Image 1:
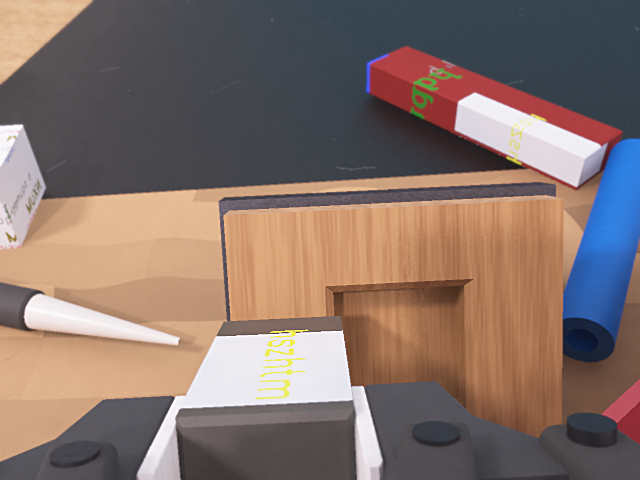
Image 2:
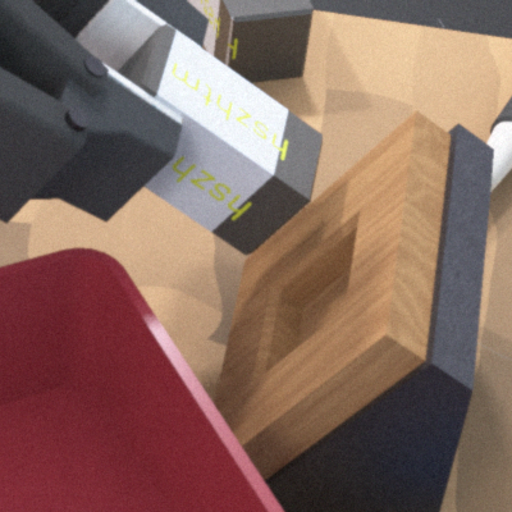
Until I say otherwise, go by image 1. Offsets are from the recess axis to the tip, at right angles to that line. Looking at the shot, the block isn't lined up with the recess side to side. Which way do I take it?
Right
